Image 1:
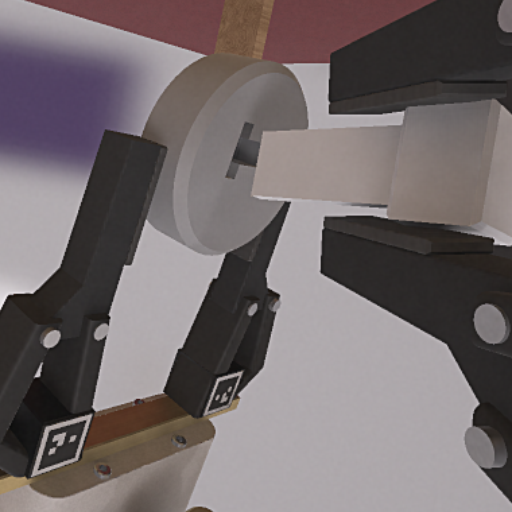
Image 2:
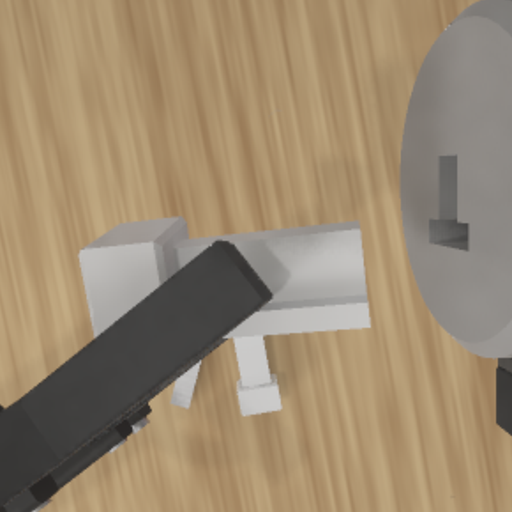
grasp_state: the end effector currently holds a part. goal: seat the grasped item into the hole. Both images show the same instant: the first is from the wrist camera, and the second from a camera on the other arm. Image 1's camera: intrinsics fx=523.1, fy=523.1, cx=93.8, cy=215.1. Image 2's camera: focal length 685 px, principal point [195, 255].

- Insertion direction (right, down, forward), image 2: [1.00, -0.05, 0.06]

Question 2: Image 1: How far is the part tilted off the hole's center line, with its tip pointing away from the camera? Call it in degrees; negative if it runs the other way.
+6

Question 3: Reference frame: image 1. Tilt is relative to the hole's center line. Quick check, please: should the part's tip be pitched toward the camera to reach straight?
Yes
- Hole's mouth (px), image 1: [250, 153]
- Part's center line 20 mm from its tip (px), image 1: [366, 173]
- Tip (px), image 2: [364, 268]

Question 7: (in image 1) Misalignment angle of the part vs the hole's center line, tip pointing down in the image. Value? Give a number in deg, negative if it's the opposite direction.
+16
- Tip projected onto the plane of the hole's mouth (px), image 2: [451, 264]
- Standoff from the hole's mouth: 13.9 mm

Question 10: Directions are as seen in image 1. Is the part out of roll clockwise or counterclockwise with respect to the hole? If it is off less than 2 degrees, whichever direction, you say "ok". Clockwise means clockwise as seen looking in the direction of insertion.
Clockwise

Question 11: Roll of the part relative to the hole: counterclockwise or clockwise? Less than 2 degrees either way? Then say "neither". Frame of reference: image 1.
Clockwise
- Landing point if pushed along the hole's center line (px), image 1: [226, 153]
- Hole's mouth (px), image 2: [447, 201]
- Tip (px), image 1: [275, 171]
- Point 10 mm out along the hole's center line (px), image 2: [385, 204]

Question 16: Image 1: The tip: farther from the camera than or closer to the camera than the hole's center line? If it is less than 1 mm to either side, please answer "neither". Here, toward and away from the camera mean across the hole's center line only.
Closer

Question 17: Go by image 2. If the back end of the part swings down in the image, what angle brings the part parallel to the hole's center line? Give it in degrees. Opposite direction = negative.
-3

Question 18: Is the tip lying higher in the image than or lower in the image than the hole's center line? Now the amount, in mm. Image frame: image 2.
9.9 mm lower

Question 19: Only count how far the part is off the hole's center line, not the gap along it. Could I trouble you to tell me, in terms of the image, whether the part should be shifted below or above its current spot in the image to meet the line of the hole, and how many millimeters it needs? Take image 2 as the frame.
Above, 9.9 mm
